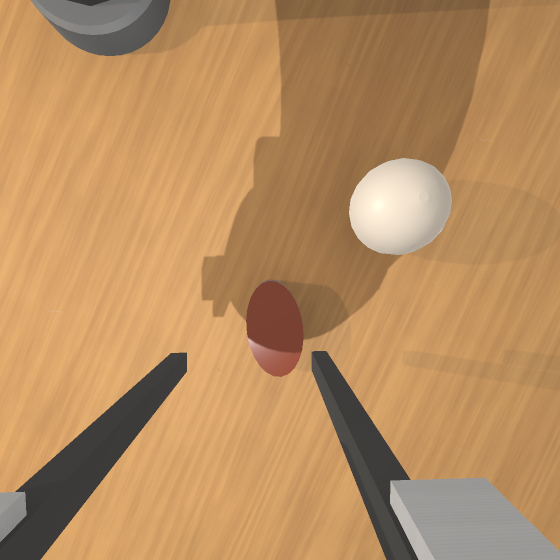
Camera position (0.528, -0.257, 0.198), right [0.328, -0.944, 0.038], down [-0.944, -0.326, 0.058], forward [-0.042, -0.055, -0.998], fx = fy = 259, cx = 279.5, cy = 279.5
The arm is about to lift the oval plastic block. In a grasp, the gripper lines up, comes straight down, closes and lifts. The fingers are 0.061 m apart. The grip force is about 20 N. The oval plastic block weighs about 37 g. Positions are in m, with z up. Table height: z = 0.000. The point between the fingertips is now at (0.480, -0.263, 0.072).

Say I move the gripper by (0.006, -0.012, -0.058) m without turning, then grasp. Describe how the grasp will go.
It's held firmly, and lifts cleanly.

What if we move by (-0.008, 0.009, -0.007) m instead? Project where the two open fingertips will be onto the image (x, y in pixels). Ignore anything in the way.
(169, 366) and (288, 364)

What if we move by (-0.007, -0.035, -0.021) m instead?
(253, 379) and (358, 377)

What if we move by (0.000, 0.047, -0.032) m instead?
(128, 317) and (230, 317)

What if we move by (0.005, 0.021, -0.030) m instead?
(171, 324) and (273, 323)

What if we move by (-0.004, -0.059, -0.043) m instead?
(290, 370) and (380, 369)

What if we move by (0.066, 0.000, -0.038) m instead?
(239, 241) and (336, 241)

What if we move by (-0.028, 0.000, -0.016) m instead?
(180, 398) and (290, 396)
